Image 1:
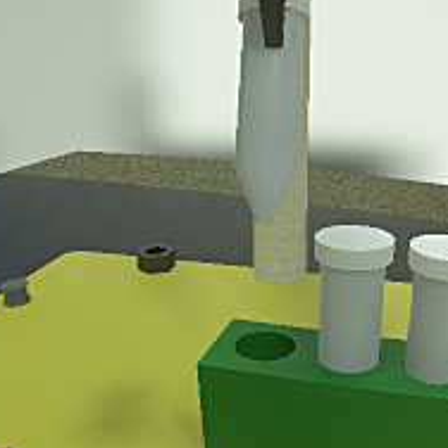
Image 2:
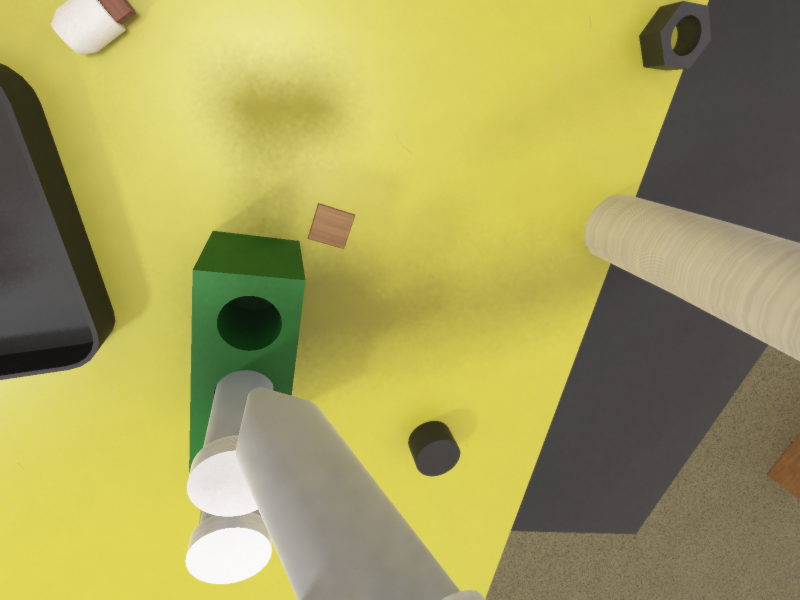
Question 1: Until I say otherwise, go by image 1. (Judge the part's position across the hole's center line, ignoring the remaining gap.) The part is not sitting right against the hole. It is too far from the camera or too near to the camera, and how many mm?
Too far from the camera, by 5.9 mm.
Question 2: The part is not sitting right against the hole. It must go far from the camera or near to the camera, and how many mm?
Near to the camera, by 5.9 mm.
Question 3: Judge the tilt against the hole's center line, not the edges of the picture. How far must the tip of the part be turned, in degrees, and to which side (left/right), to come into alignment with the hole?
2.5 degrees, right
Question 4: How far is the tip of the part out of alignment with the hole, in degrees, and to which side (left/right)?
2.5 degrees, left
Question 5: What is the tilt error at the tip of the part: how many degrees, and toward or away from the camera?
19.4° toward the camera
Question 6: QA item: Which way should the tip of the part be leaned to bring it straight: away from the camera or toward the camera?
The tip should be leaned 19.4° away from the camera.
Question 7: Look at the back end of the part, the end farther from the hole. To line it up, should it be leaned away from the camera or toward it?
Toward it
